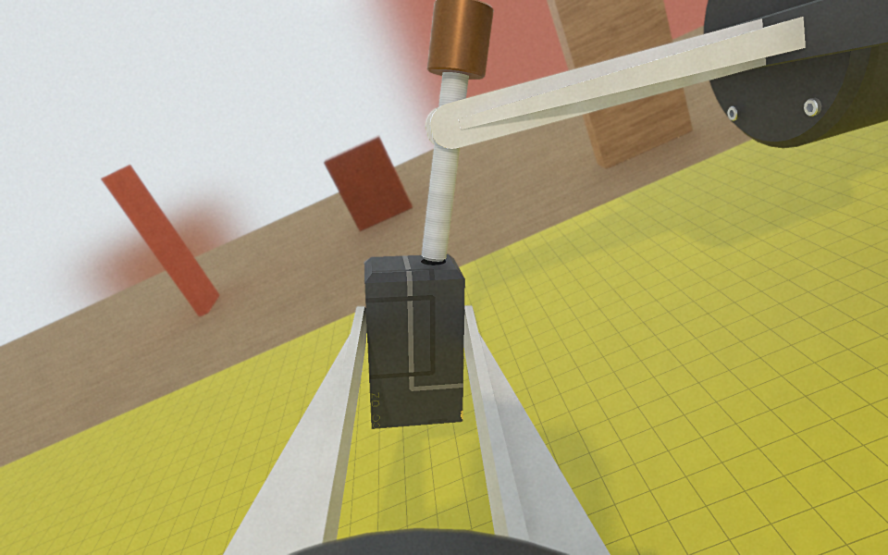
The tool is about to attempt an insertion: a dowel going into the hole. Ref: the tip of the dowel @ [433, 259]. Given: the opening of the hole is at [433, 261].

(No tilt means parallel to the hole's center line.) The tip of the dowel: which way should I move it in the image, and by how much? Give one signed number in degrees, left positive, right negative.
-7°

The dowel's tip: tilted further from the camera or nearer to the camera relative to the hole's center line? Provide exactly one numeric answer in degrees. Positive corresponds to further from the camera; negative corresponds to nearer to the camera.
-6

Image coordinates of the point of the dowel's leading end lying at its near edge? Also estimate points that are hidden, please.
[433, 261]

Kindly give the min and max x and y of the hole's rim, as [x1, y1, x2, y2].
[420, 257, 446, 265]

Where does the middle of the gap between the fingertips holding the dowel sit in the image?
[429, 131]

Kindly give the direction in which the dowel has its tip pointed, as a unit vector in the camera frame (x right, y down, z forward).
[-0.12, 0.97, 0.22]

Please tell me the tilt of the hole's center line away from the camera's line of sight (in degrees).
73°

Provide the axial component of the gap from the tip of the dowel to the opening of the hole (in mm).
1 mm

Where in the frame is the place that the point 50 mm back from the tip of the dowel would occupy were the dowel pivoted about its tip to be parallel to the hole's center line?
[432, 86]

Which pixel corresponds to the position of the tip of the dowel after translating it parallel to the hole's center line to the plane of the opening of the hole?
[433, 261]

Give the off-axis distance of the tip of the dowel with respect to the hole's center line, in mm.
0 mm
